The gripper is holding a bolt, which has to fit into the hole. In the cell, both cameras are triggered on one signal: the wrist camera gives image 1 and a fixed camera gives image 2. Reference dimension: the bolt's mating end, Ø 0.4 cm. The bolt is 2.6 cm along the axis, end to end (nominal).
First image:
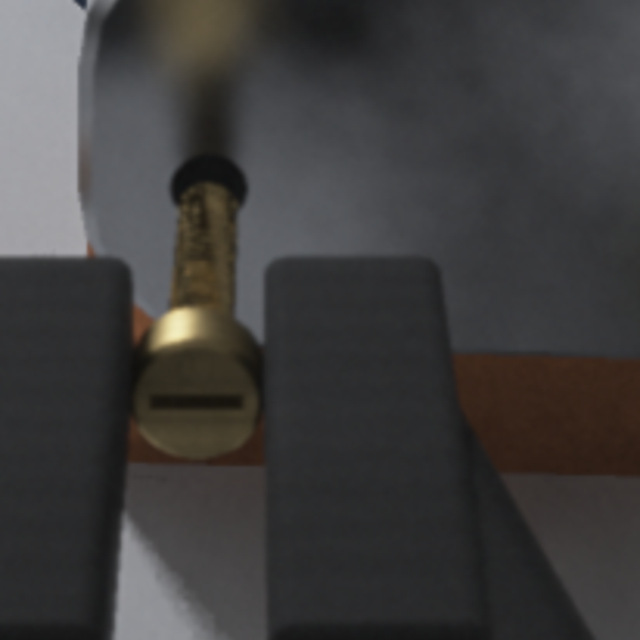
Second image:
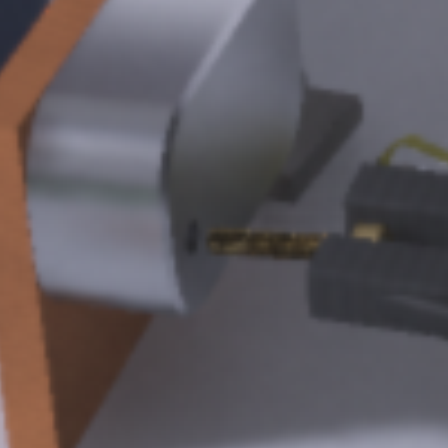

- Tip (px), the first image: [208, 208]
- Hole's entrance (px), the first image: [209, 188]
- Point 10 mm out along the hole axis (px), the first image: [208, 263]
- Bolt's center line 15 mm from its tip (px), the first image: [201, 313]
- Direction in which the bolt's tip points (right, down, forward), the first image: [0.01, -0.38, 0.92]
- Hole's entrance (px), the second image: [192, 238]
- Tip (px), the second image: [211, 240]
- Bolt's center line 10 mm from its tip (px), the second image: [278, 245]
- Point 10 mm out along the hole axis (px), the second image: [260, 246]
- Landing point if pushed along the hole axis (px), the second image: [192, 238]
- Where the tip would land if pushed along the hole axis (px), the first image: [208, 188]

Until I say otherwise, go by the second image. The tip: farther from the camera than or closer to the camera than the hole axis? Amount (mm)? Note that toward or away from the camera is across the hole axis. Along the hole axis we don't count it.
0.0 mm

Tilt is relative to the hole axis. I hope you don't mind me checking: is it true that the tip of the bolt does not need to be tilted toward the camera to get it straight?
No

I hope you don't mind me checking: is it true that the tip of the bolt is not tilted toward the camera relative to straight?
Yes

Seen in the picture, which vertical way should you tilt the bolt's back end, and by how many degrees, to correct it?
Down, 2°

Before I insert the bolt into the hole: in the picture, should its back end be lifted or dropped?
Dropped
